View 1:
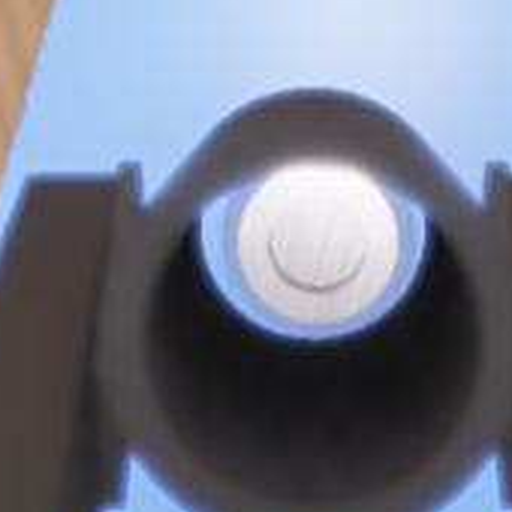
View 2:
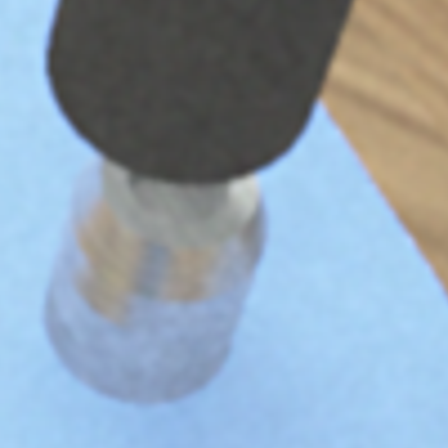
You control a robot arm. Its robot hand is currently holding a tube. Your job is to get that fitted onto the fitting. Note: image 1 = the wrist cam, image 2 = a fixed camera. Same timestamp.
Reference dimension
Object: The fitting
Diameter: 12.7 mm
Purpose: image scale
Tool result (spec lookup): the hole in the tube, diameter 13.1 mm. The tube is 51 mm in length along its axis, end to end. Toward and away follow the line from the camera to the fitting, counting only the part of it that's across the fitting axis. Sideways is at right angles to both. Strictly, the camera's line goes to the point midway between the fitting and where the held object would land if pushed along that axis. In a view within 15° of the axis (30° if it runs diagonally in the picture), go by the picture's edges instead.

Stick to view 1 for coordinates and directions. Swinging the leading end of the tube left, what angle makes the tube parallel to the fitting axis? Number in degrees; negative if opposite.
-1.2
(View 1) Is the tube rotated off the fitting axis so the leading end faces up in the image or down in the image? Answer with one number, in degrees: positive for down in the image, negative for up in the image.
+0.1
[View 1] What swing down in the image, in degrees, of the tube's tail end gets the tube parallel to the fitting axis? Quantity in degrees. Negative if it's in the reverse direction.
+0.1
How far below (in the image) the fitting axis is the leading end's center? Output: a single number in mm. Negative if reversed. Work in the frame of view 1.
-2.0
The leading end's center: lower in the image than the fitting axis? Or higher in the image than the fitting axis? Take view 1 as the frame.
Higher
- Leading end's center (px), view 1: (313, 226)
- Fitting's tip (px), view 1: (317, 244)
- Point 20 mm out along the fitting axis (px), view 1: (310, 277)
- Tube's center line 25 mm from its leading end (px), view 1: (313, 270)
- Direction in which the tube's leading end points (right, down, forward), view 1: [0.00, -0.04, 1.00]
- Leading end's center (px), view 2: (180, 73)
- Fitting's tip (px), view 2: (178, 181)
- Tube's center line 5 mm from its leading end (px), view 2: (193, 28)
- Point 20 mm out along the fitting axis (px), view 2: (229, 9)
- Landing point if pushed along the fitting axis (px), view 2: (155, 160)
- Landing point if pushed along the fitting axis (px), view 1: (316, 212)
